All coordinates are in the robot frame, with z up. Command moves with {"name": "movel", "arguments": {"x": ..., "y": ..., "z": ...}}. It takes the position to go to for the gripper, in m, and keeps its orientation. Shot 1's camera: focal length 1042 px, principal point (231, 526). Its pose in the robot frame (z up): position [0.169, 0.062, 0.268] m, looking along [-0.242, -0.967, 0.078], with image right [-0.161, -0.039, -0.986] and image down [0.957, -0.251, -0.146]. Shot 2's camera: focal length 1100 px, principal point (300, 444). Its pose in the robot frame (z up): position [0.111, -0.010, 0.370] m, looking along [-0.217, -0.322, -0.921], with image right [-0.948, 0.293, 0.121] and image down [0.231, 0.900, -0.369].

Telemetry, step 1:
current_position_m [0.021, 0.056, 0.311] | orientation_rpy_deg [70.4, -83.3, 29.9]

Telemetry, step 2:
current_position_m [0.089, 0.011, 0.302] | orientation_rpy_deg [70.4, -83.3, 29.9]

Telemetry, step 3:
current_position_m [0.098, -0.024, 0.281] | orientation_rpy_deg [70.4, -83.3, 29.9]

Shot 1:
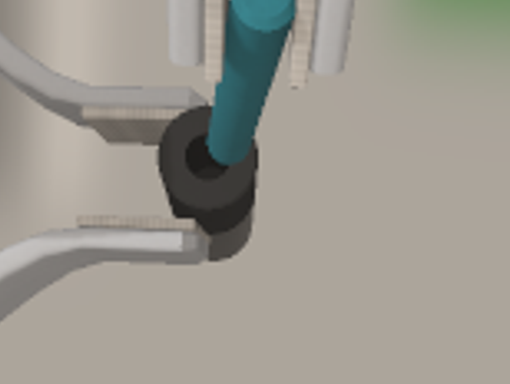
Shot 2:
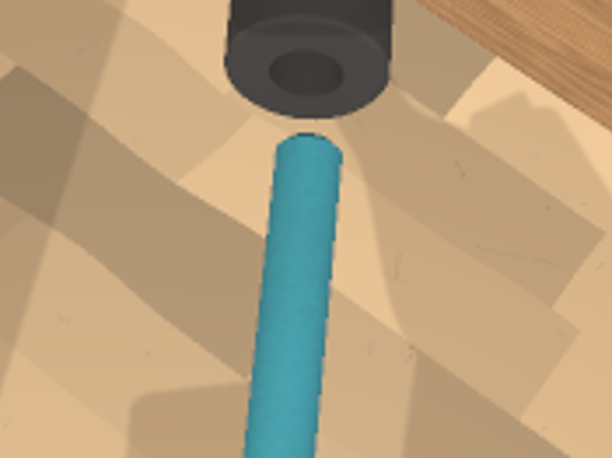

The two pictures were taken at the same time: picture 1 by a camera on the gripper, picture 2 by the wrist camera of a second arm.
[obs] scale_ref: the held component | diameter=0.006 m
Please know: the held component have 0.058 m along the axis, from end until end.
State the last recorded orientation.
[70.4, -83.3, 29.9]
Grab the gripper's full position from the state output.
[0.098, -0.024, 0.281]
